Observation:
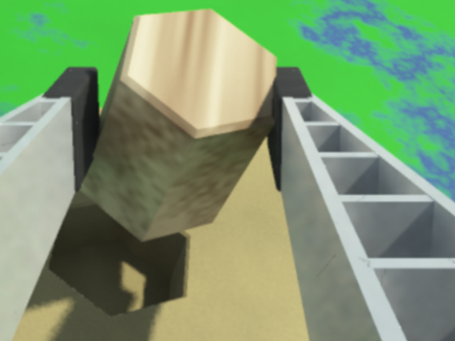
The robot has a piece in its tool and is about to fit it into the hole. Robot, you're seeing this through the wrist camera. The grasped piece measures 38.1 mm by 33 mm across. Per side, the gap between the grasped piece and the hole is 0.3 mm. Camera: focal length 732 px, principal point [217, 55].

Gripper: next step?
Tilt the piece's top 4 degrees left and 12 degrees to the far side, pivoting on its leading end. Move the piece 1.2 mm left and 9.1 mm to the near side. Then slide it straight in.
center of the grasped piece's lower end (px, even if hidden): [151, 177]
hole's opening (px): [121, 250]
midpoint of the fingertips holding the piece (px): [183, 107]
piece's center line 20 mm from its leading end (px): [173, 130]
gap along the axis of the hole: 18.1 mm
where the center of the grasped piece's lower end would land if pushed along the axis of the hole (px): [134, 226]
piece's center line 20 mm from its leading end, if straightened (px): [171, 116]
